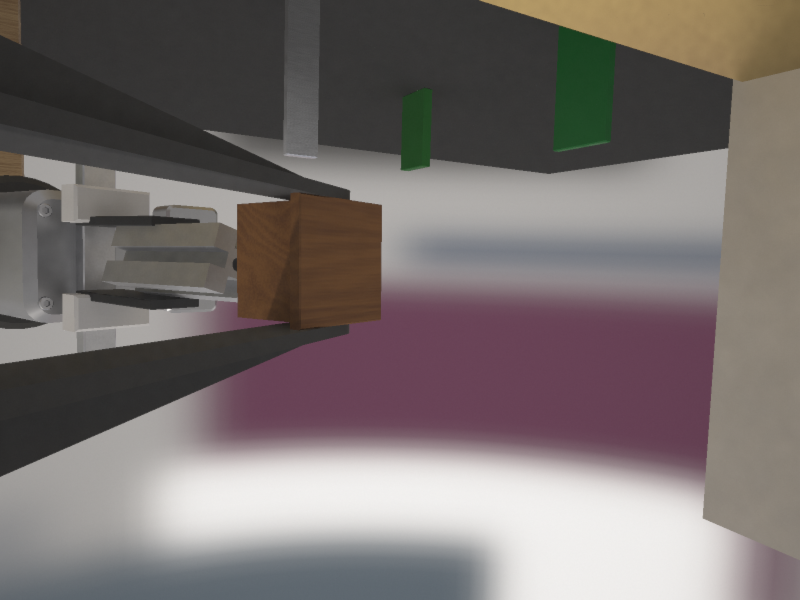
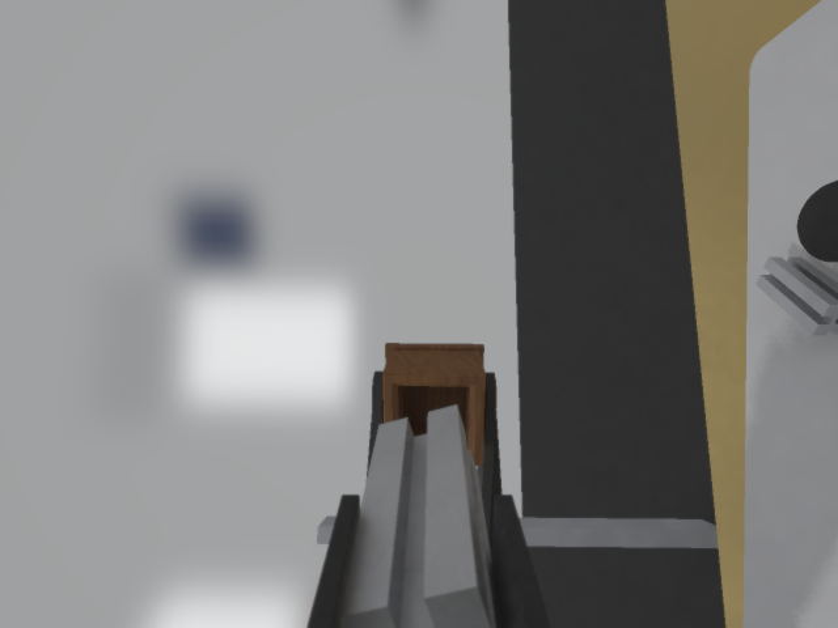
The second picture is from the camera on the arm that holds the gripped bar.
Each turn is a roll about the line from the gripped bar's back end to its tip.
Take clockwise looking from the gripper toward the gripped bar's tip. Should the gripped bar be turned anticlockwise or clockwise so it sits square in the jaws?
clockwise
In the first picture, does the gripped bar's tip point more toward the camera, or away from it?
toward
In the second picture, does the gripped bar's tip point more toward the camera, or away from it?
away
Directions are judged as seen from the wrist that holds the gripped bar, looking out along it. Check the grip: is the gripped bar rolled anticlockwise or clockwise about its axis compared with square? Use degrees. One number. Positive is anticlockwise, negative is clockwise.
17
